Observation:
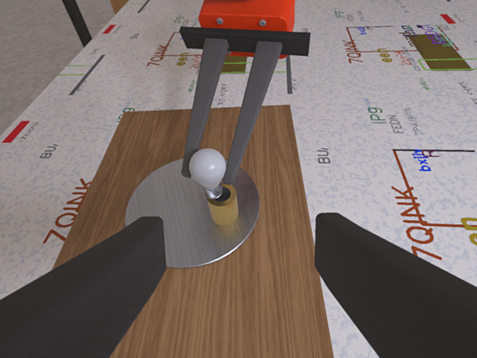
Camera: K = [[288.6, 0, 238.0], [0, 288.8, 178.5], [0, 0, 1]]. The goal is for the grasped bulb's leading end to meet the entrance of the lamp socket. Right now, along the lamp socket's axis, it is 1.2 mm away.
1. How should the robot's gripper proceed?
Shift the grasped bulb 5.4 mm to the right and 2.4 mm nearer to the camera. Then guide it straight in.
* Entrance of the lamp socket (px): (221, 194)
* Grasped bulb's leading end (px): (213, 192)
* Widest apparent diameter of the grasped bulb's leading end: 17 px
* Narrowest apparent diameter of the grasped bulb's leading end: 14 px
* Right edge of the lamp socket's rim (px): (230, 192)
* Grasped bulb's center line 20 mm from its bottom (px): (209, 175)
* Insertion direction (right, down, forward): [0.06, 0.66, 0.75]
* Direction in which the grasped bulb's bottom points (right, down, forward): [0.07, 0.63, 0.77]
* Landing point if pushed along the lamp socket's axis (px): (214, 193)
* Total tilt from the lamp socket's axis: 2°
